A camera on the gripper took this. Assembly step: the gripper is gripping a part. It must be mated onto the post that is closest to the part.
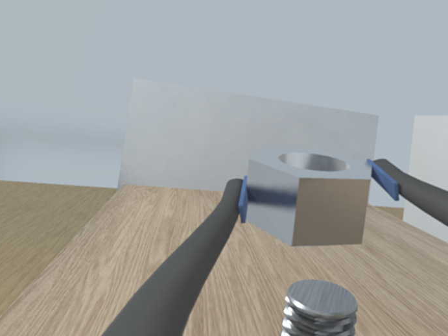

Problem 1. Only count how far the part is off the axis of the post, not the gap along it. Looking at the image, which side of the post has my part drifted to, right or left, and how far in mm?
Left, 8 mm
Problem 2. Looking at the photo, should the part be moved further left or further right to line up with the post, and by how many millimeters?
Further right, 8 mm
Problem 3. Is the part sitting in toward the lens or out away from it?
out
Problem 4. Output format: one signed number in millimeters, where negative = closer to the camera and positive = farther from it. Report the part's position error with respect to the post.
5
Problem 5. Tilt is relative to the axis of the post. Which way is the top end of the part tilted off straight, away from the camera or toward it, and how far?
Toward the camera, 8 degrees
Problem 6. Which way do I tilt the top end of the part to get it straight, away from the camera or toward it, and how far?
Away from the camera, 8 degrees
